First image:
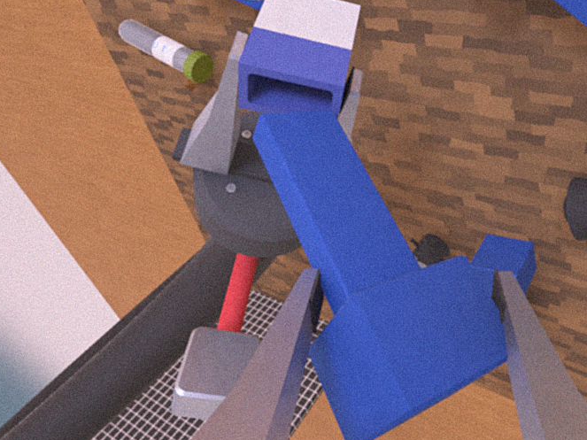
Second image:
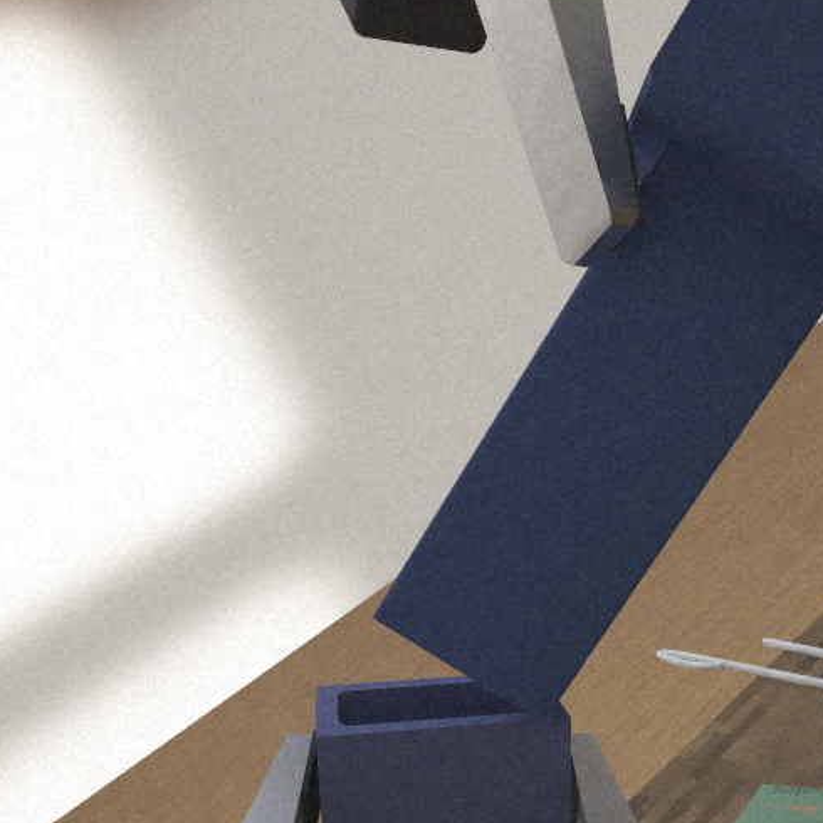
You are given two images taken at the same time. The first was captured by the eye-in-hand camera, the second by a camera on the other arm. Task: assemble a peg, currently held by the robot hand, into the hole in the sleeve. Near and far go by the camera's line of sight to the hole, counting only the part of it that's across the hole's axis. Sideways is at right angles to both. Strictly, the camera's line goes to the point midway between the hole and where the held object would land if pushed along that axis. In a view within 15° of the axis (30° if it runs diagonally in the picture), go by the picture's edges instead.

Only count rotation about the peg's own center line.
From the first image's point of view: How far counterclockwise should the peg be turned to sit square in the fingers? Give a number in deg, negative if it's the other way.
29
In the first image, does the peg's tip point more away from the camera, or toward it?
Away
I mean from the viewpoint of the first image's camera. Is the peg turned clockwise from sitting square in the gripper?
Yes
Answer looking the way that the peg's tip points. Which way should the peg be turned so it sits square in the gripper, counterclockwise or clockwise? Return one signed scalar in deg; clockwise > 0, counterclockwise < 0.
-29
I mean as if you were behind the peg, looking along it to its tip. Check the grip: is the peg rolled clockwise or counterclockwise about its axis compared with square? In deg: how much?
Clockwise, 29°
